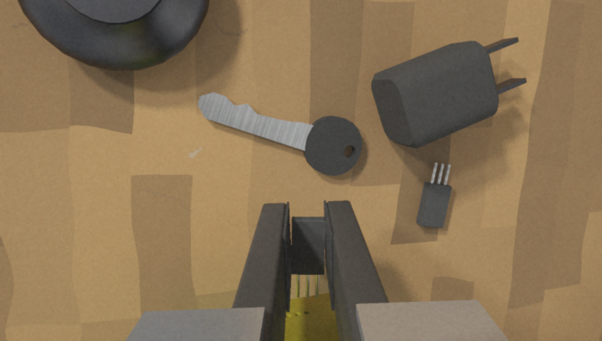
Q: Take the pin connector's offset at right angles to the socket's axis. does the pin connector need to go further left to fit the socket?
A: yes

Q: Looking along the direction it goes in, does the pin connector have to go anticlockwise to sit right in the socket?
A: Yes

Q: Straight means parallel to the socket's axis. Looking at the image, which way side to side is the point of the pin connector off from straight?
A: Left

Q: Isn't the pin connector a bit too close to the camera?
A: No
